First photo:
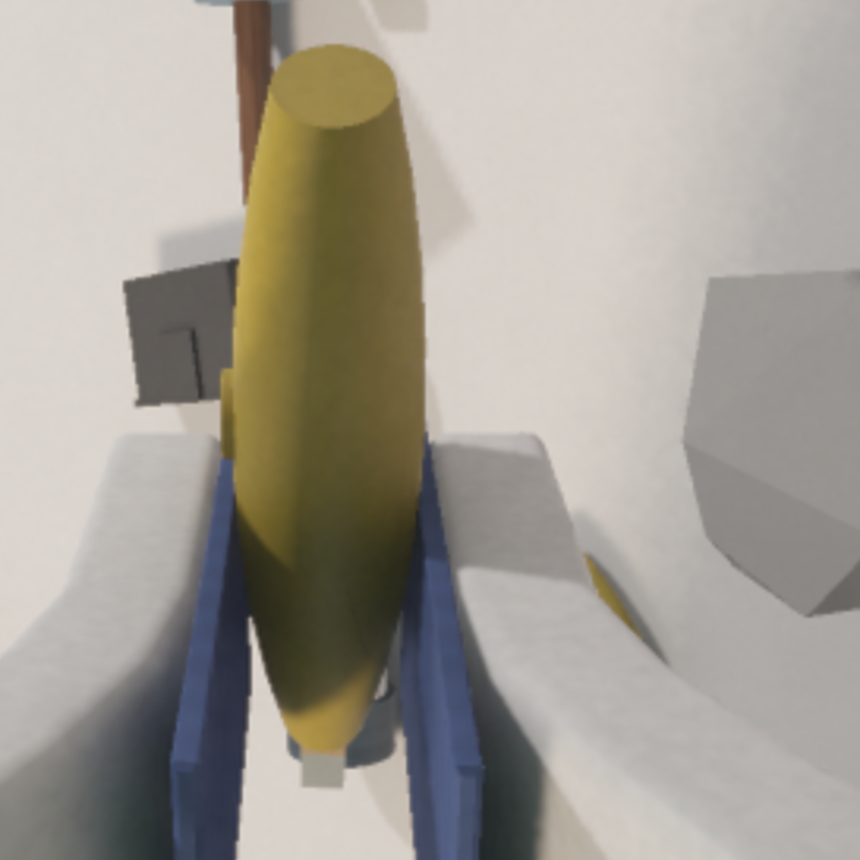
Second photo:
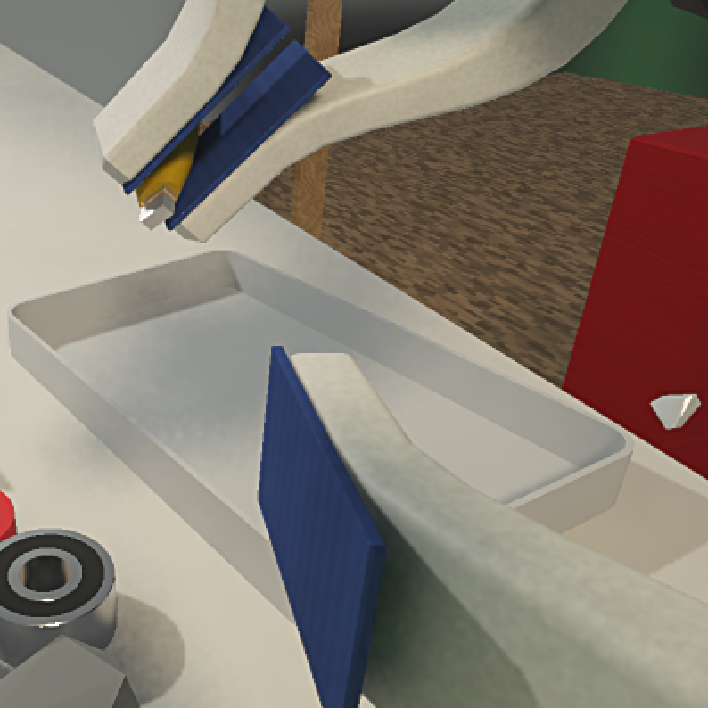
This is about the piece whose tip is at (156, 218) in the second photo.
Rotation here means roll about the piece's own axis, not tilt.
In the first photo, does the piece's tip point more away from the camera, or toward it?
Away
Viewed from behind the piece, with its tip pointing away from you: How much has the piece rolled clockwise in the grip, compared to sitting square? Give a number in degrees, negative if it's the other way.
0
